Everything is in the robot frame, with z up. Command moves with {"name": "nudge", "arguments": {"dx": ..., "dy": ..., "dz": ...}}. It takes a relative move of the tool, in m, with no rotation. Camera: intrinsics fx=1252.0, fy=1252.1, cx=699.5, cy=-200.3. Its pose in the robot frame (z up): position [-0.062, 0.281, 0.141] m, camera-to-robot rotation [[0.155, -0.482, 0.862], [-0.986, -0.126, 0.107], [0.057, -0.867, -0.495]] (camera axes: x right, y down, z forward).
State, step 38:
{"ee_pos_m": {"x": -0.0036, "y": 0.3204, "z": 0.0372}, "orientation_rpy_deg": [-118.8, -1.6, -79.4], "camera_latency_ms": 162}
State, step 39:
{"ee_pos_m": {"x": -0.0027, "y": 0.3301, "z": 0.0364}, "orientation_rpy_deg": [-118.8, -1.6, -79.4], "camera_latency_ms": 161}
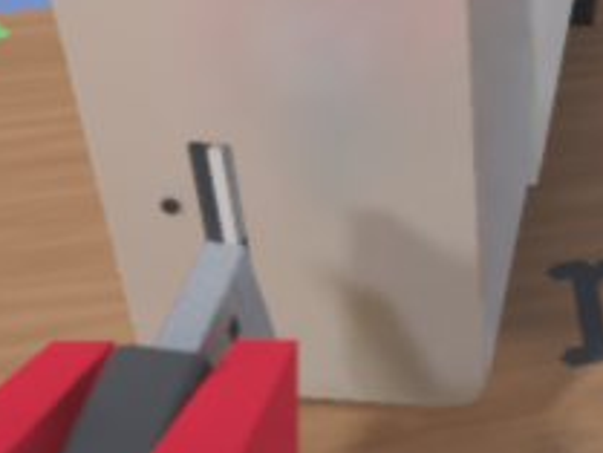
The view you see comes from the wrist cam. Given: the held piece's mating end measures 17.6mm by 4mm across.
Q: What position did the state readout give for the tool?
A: {"x": -0.0027, "y": 0.3301, "z": 0.0364}
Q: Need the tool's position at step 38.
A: {"x": -0.0036, "y": 0.3204, "z": 0.0372}
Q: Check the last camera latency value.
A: 161 ms
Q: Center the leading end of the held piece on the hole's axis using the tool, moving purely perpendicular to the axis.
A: {"name": "nudge", "arguments": {"dx": -0.0007, "dy": 0.0058, "dz": 0.0003}}
